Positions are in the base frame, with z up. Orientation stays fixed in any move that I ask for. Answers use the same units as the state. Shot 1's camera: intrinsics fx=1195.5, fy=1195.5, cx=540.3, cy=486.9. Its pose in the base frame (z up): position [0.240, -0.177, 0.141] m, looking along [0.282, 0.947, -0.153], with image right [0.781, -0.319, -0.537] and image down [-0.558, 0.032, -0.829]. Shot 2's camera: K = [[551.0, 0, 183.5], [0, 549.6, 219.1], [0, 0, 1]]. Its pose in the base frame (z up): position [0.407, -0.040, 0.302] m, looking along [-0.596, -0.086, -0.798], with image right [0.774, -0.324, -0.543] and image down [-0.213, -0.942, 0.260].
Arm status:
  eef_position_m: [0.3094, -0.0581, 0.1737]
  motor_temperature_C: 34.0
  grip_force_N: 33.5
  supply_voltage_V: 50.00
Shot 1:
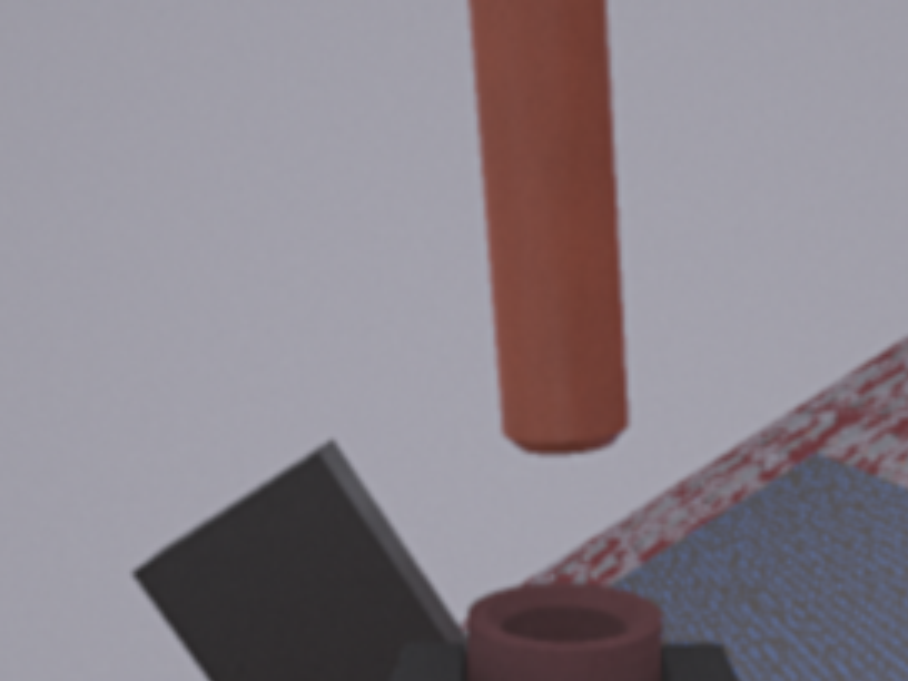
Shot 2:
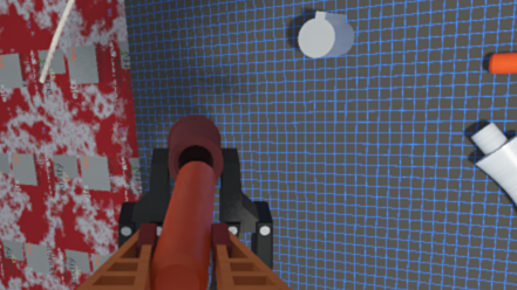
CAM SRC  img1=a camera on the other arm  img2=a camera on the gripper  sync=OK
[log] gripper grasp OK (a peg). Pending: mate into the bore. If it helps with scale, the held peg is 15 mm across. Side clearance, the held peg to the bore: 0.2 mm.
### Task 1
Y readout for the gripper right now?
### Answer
-0.0581 m
